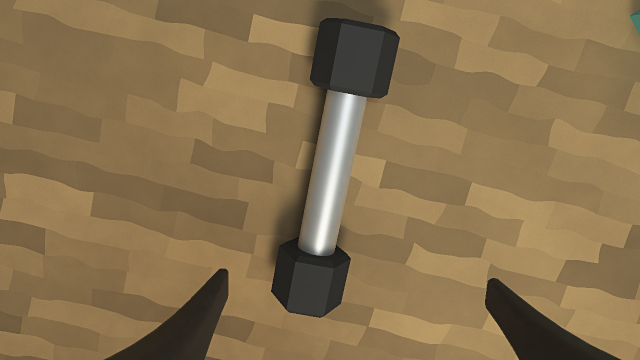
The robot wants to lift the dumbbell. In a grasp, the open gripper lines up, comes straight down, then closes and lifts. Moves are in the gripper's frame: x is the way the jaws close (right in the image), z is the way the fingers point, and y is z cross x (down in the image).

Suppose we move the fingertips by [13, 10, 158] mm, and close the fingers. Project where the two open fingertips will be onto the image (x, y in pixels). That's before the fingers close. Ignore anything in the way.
[297, 183] and [419, 188]

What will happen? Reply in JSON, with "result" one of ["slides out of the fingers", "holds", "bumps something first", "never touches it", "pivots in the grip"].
{"result": "holds"}

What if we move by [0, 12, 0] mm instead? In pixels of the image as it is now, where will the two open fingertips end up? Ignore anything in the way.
[229, 320] and [481, 329]

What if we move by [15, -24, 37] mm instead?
[289, 175] and [501, 183]
